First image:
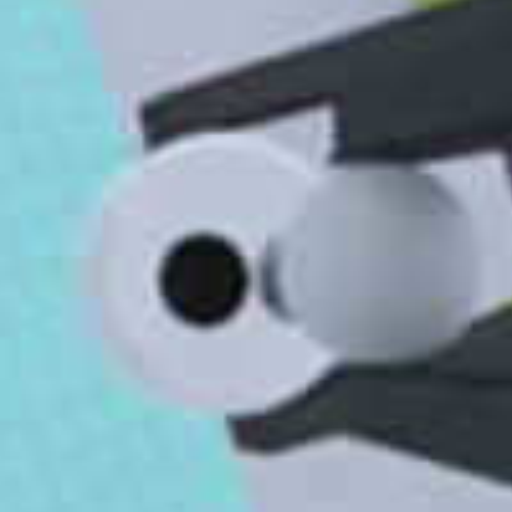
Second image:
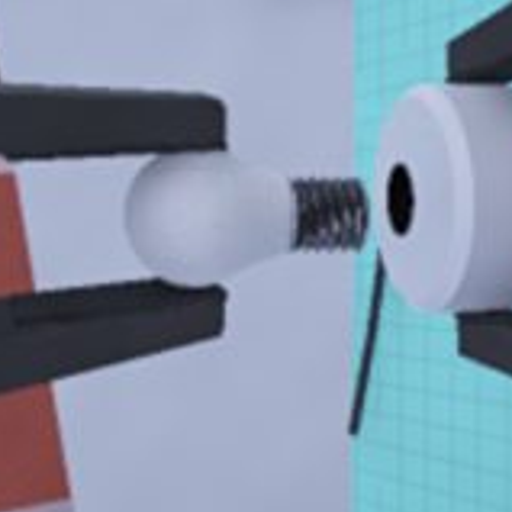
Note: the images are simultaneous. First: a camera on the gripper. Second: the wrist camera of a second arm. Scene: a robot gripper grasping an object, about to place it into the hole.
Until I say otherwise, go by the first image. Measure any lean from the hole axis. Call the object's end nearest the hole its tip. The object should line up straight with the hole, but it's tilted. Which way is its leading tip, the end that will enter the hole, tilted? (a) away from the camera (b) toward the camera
a

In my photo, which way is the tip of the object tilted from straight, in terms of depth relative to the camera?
Away from the camera

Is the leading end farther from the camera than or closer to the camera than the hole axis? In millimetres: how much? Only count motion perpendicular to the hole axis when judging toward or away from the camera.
farther, 9 mm

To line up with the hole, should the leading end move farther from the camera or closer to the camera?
closer

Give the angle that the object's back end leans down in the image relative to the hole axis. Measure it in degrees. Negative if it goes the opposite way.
-1

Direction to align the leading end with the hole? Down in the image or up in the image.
up

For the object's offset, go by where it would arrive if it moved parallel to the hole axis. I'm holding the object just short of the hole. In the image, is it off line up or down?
down
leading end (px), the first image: [297, 277]
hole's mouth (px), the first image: [204, 280]
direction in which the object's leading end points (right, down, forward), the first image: [-0.18, 0.06, 0.98]
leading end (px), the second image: [360, 214]
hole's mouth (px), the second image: [399, 199]
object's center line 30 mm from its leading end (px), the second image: [163, 215]
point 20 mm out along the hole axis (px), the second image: [283, 202]
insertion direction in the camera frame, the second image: [0.97, -0.03, 0.24]
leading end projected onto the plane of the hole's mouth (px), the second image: [420, 212]
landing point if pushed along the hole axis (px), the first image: [268, 280]

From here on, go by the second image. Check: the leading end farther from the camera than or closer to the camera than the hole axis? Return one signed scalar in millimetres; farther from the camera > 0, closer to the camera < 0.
-8
